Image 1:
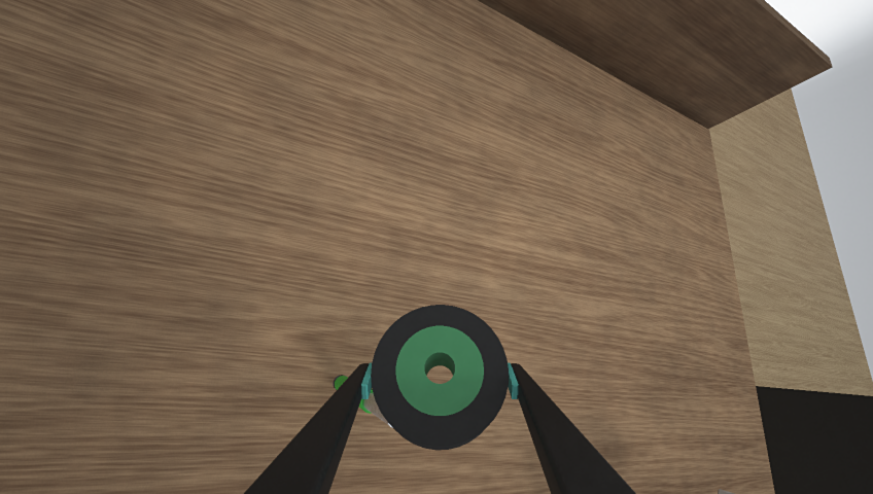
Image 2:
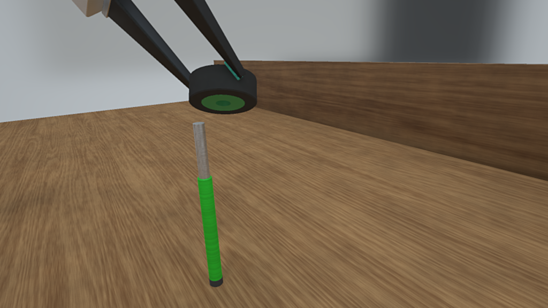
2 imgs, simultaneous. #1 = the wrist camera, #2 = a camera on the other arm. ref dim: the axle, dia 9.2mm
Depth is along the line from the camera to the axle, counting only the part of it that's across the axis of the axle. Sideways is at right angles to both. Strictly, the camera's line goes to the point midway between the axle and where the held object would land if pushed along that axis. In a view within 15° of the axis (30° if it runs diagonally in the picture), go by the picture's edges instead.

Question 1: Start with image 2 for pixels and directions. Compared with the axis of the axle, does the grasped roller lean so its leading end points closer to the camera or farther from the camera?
closer
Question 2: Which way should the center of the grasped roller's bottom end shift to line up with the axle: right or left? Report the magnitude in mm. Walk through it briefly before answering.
Leading end at (223, 103), axle at (198, 123)
Gap along the axis ≈ 14.9 mm
Pushed straight on, it lands at (224, 122)
Its miss has a component of 26.4 px right
Scale that way ≈ 1.3 px/mm
Offset = 26.4 / 1.3 = 20.3 mm
Answer: left, 20.3 mm
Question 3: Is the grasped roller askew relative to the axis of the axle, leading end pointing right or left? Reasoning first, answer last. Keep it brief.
Leading end at (223, 103)
10 mm back along its center line: (223, 91)
If it were straight, that would be at (222, 90)
The difference has a component of 1.4 px right
At about 1.31 px/mm, that's 1.4 / 1.31 = 1.1 mm
Its tail end leans asin(1.1 / 10) = 6° that way, so its leading end points left
Answer: left
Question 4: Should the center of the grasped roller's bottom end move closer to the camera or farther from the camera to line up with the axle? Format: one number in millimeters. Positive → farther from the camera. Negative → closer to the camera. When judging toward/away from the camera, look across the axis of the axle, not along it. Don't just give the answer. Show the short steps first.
Image 2: leading end at (223, 103), axle at (198, 123)
Image 1: leading end at (439, 379), axle at (397, 417)
Let g be the gap along the axis, d the offset away from image 2's camera, and s the offset to the right in image 2
s ≈ 20.4 mm
In image 2 it looks 13.5 mm out along the axis: 0.98 g + 0.2 d - 0.01 s = 13.5
In image 1 it looks 8.3 mm out along the axis: 0.36 g - 0.93 d - 0.08 s = 8.3
Solving: g = 15.0 mm, d = -4.9 mm
Answer: 4.9
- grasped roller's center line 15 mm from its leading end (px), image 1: (439, 370)
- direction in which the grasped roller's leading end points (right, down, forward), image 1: [0.00, 0.55, 0.83]
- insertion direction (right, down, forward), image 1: [-0.42, 0.24, 0.88]
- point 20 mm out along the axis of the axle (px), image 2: (195, 97)
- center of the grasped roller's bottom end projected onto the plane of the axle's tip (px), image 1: (426, 376)
